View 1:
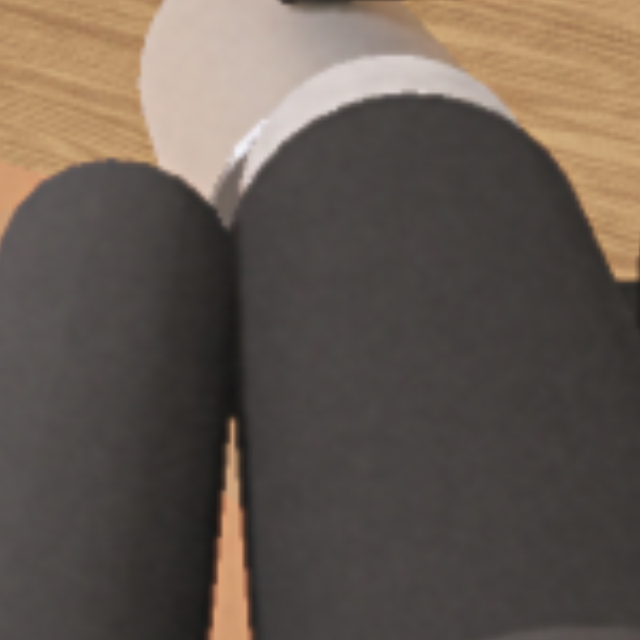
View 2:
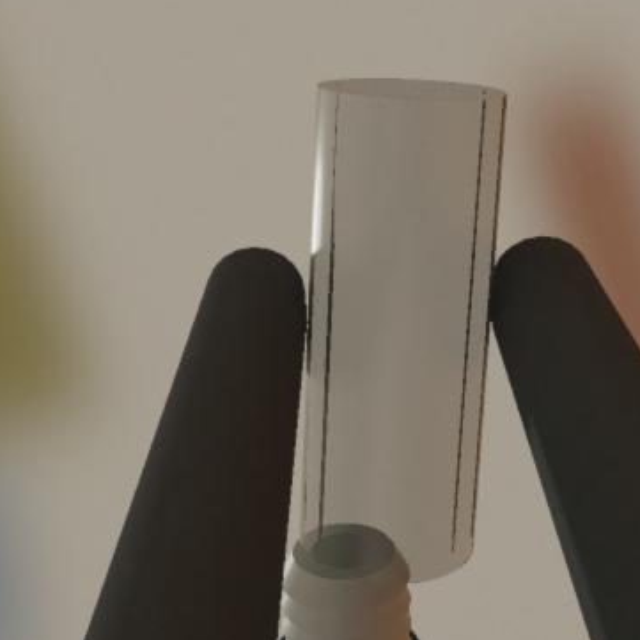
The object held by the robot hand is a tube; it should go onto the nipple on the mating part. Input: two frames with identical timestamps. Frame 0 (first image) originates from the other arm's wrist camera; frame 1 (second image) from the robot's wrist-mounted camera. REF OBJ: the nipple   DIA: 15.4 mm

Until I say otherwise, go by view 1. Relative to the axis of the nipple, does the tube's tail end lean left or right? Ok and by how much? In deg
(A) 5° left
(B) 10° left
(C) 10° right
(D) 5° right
A

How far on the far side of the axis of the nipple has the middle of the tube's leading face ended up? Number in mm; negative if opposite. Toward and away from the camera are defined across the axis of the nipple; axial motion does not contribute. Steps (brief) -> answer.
View 1: leading end at [384, 261], nipple at [384, 180]
View 2: leading end at [385, 540], nipple at [343, 550]
Let g be the gap along the axis, d the offset away from view 1's camera, and s the offset to the right in view 1
s ≈ -1.0 mm
In view 1 it looks -4.2 mm out along the axis: 0.32 g - 0.95 d - 0.01 s = -4.2
In view 2 it looks 0.9 mm out along the axis: 0.85 g - 0.13 d - 0.51 s = 0.9
Solving: g = 1.2 mm, d = 4.8 mm
Answer: 4.8

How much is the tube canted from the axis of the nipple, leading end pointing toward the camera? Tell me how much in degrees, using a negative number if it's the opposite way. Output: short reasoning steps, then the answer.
Leading end at [384, 261]
50 mm back along its center line: [284, 84]
If it were straight, that would be at [328, 24]
The difference has a component of 47.4 px away from the camera
At about 13.64 px/mm, that's 47.4 / 13.64 = 3.5 mm
Its tail end leans asin(3.5 / 50) = 4° that way, so its leading end points toward the camera
Answer: 4

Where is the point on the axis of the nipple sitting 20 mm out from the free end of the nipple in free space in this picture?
[358, 76]

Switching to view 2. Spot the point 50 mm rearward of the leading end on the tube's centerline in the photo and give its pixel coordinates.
[410, 111]

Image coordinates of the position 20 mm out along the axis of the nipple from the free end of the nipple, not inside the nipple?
[336, 393]

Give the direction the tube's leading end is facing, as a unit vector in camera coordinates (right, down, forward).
[-0.04, 0.97, 0.23]

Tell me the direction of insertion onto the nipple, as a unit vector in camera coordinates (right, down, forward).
[0.05, 0.96, 0.29]

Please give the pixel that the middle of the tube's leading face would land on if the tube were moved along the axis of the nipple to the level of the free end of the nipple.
[386, 549]

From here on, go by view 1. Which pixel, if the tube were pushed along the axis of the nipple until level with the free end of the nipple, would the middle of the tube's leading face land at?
[386, 269]
